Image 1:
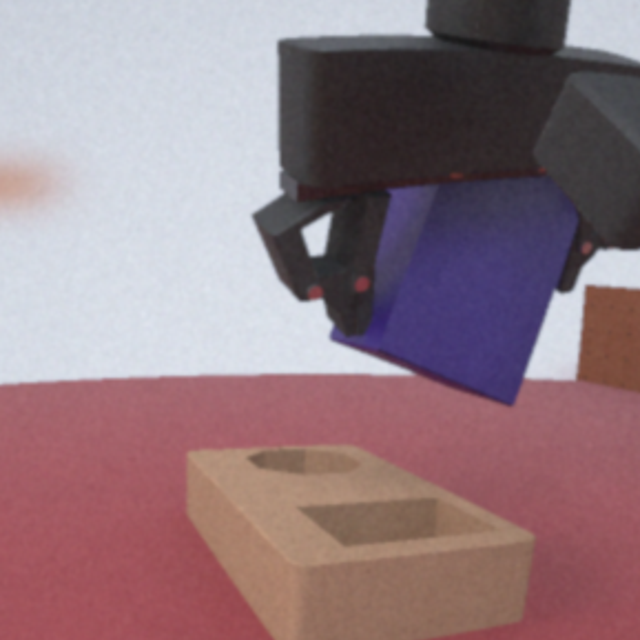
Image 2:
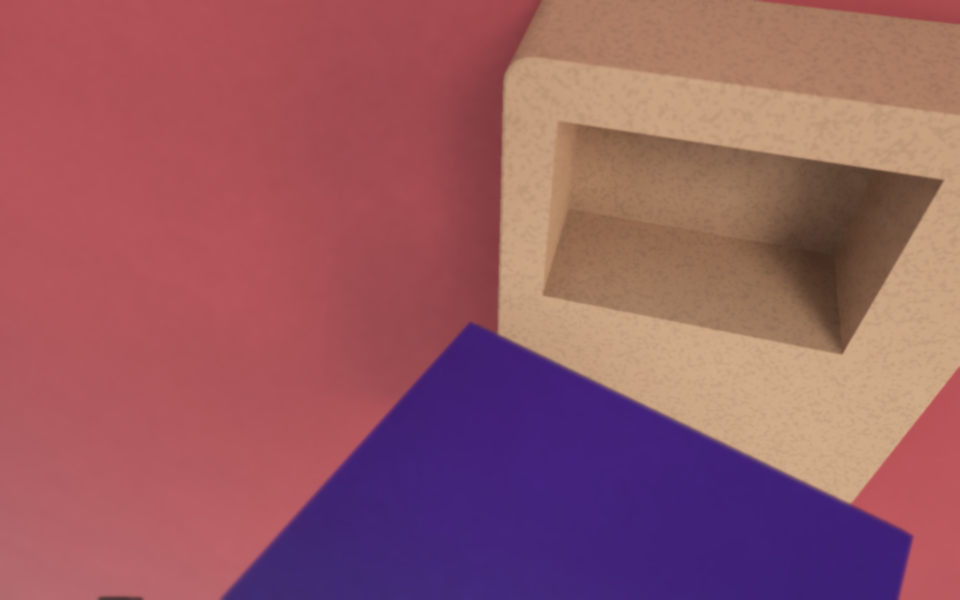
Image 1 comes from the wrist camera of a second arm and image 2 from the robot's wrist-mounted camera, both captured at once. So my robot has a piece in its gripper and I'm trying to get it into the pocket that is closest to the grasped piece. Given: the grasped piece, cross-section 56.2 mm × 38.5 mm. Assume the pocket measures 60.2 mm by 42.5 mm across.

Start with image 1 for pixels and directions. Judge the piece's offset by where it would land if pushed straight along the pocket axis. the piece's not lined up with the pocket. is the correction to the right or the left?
to the left

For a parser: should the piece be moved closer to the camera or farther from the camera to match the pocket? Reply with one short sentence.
It should be moved closer to the camera.

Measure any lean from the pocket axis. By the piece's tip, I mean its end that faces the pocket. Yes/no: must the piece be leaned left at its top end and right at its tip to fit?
yes

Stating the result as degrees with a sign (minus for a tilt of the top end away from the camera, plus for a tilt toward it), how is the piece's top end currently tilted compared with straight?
-8°

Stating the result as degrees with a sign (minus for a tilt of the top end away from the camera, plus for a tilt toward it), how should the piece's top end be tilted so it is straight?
+8°

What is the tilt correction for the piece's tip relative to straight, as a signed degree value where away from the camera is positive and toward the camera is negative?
+8°
